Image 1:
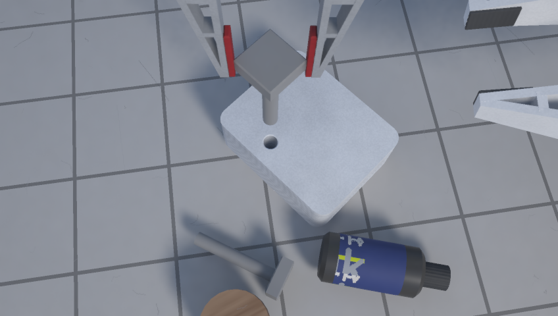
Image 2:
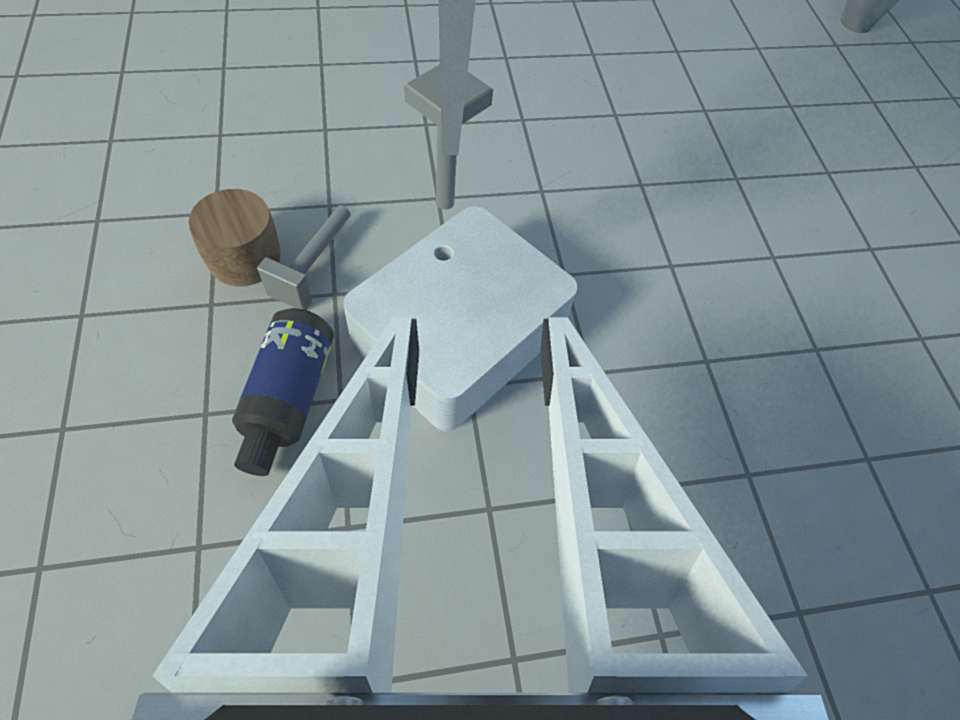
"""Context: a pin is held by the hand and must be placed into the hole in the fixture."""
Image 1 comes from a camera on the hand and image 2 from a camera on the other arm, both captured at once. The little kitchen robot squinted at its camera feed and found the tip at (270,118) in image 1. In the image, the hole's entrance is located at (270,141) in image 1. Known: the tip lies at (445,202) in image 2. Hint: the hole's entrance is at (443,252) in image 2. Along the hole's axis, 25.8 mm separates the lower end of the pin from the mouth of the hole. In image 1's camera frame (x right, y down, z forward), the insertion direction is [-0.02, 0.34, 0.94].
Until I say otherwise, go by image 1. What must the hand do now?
It's lined up and straight, so push it straight in.
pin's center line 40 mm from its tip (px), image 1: (270,67)
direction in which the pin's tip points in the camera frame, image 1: [-0.02, 0.34, 0.94]
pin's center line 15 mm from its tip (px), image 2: (446,168)
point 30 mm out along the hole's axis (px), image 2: (445,193)
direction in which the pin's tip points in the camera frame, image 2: [-0.07, 0.50, 0.86]
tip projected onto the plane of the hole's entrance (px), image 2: (443,252)
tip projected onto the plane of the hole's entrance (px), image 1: (270,142)
